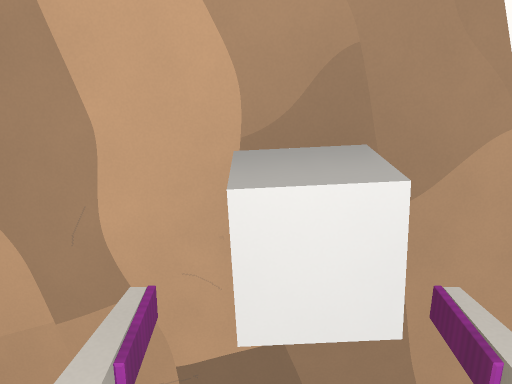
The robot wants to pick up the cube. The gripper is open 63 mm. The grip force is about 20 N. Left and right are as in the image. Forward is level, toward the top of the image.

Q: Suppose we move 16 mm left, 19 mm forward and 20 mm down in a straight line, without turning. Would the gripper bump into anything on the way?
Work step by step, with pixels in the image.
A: Path of the gripper's tip: (294, 301) to (228, 196)
Height above the table: 53 mm to 33 mm
After 16 mm, a finger hits the cube at (395, 231).
Answer: Yes.
